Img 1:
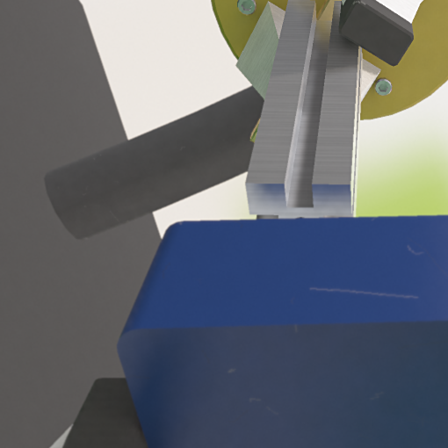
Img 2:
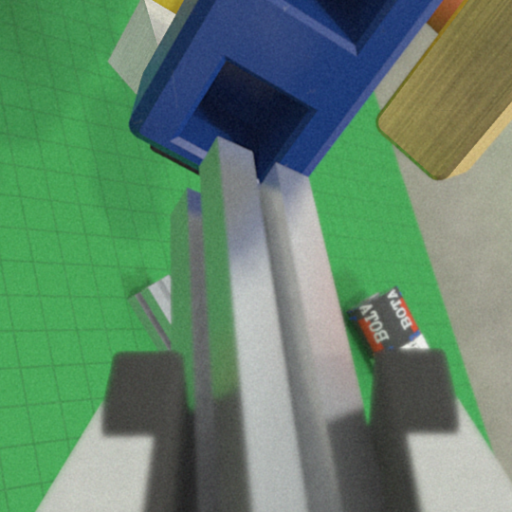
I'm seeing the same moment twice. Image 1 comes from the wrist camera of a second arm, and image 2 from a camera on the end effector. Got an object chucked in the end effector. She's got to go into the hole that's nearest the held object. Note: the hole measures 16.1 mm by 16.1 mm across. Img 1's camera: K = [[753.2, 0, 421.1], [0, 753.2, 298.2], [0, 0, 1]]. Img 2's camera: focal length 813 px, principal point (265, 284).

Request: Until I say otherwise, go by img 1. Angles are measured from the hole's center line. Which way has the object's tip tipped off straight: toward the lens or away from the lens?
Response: Away from the lens, by 6°.

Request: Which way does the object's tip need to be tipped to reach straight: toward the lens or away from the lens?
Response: Toward the lens, by 6°.
